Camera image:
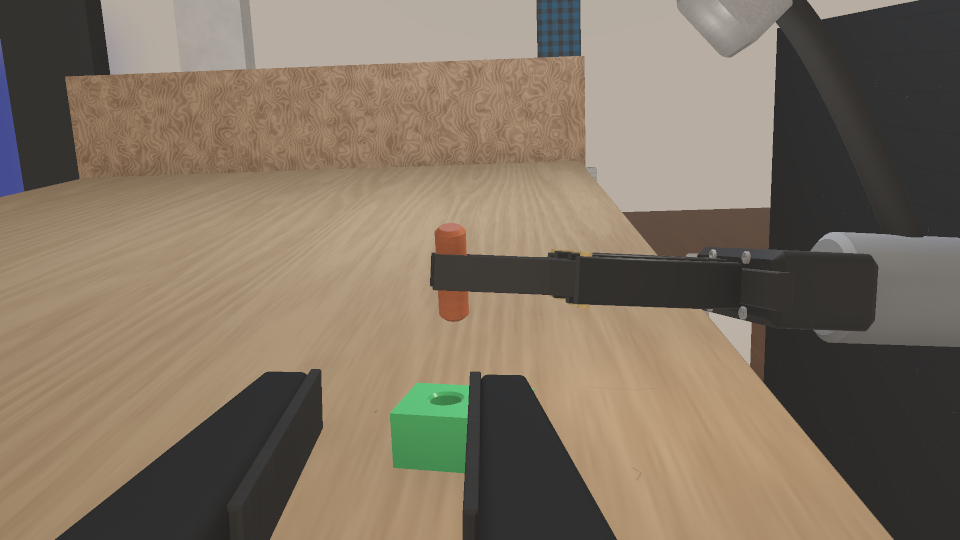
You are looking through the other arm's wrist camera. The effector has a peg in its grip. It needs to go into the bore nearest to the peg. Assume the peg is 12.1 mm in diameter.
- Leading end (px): (454, 316)
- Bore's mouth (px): (445, 398)
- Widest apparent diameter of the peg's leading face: 21 px
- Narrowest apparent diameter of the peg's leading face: 10 px
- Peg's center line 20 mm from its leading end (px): (452, 271)
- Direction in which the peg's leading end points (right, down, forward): [0.03, 0.91, 0.42]
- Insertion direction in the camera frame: [0.04, 0.97, 0.22]
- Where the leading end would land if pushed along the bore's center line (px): (458, 397)
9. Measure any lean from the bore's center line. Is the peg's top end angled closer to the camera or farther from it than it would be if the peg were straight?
It's angled closer to the camera.
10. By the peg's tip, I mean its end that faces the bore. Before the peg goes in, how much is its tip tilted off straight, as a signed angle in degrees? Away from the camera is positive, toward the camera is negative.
+12°
